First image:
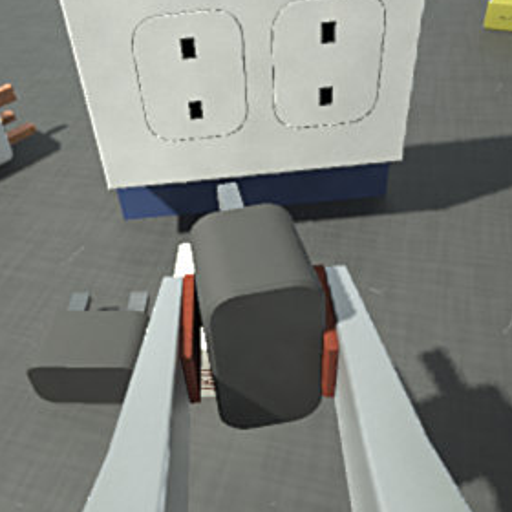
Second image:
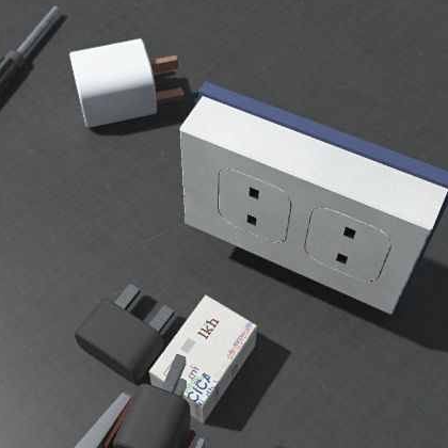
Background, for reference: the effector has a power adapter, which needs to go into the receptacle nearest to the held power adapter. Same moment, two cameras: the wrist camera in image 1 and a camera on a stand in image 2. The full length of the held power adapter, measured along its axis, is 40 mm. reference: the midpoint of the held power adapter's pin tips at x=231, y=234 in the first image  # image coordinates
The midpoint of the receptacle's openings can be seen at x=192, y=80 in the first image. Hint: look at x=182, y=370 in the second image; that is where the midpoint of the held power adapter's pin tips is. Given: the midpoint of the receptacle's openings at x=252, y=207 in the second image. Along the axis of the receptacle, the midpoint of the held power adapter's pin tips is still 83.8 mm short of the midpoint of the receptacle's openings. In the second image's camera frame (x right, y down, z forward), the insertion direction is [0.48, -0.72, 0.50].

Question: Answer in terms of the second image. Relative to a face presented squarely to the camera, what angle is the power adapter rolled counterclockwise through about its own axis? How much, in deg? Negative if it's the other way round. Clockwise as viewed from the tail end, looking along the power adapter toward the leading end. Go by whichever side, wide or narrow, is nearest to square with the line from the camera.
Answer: +10.0
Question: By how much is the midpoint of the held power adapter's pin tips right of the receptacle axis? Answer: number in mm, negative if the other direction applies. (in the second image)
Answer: +9
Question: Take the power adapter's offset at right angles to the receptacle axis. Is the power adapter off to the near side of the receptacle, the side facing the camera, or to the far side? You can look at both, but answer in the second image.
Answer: near
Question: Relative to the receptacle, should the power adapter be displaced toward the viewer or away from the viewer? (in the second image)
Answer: Away from the viewer
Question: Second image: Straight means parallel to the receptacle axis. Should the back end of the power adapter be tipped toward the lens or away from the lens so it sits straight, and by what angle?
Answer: Away from the lens, 4.1°
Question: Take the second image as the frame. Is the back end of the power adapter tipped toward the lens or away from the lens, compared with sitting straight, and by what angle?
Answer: Toward the lens, 4.1°
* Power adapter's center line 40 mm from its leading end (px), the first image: x=268, y=363
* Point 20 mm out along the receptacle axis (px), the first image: x=192, y=109
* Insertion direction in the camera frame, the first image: [-0.01, -0.68, 0.73]
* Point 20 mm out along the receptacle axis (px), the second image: x=233, y=240
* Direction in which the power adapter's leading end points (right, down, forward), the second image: [0.37, -0.74, 0.56]
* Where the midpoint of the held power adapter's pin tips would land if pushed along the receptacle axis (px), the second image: x=270, y=213
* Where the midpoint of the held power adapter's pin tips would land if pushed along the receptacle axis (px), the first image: x=218, y=75
